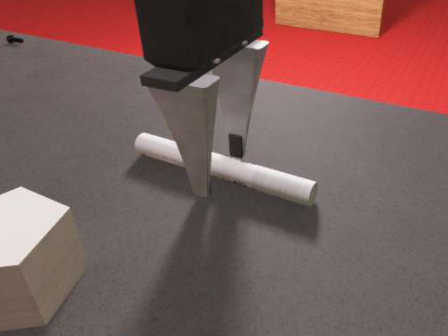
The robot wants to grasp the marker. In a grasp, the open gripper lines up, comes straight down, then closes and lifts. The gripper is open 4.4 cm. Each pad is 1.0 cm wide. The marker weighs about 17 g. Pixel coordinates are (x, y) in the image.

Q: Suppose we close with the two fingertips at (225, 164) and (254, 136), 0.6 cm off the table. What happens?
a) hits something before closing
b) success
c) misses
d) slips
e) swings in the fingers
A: a
